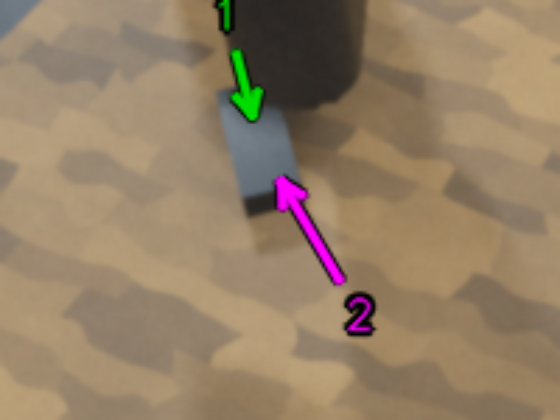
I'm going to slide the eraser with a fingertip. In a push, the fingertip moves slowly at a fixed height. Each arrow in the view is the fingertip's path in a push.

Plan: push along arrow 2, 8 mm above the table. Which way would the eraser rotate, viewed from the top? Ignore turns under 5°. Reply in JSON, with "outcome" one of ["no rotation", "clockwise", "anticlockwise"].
{"outcome": "no rotation"}
